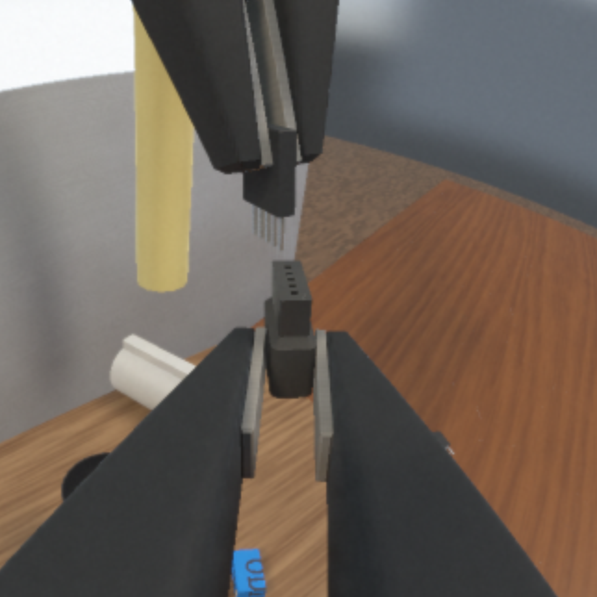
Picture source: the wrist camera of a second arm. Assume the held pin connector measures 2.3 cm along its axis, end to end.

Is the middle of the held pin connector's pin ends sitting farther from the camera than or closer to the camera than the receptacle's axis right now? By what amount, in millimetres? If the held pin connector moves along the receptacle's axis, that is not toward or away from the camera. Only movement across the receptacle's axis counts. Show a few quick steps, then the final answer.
Tip at x=267, y=241, receptacle at x=290, y=279
Gap along the axis ≈ 5.6 mm
Pushed straight in, it lands at x=267, y=266
Its miss has a component of 11.5 px farther from the camera
Scale that way ≈ 2.37 px/mm
Offset = 11.5 / 2.37 = 4.9 mm
Answer: Farther, 4.9 mm
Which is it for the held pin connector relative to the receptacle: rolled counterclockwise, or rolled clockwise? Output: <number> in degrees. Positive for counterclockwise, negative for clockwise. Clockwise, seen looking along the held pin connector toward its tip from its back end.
25
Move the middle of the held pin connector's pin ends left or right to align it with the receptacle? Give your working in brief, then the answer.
Tip at x=267, y=241, receptacle at x=290, y=279
Gap along the axis ≈ 5.6 mm
Pushed straight in, it lands at x=267, y=266
Its miss has a component of 24.0 px left
Scale that way ≈ 5.09 px/mm
Offset = 24.0 / 5.09 = 4.7 mm
Answer: Right
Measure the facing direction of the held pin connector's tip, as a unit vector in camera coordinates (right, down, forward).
[0.02, 0.80, 0.60]
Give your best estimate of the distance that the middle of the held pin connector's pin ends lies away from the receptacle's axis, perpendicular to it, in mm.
6.8 mm
